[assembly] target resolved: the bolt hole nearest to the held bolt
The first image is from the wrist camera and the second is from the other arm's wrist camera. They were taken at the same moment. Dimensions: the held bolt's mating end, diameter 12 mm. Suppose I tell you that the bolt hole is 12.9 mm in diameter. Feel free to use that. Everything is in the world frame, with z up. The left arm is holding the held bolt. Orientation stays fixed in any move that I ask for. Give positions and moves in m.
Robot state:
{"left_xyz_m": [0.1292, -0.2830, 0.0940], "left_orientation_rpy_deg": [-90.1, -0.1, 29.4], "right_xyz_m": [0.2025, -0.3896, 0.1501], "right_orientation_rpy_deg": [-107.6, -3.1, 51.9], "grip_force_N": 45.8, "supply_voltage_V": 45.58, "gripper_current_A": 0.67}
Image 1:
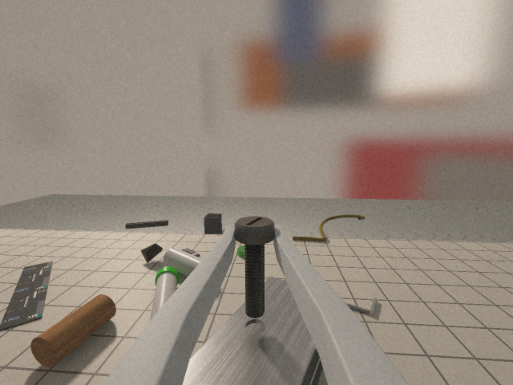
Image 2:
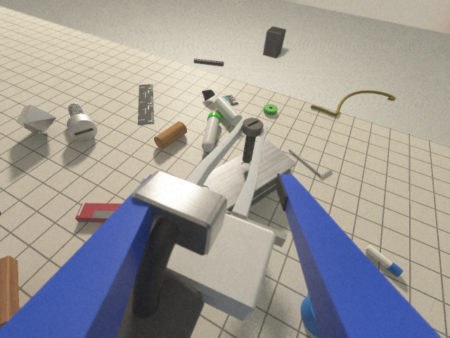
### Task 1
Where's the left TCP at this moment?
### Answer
[0.1292, -0.2830, 0.0940]
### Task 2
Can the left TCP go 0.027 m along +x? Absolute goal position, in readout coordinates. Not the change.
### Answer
[0.1562, -0.2830, 0.0940]
